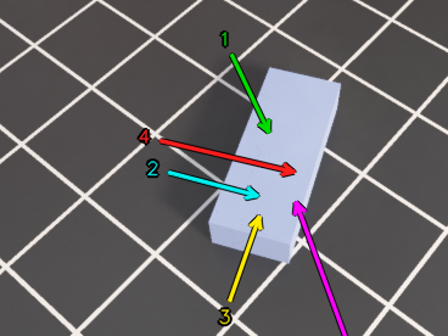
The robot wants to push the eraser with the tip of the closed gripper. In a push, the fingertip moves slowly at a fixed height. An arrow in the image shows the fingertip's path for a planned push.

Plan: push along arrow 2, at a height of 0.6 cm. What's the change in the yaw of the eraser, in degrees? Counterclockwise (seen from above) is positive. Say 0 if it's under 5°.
22
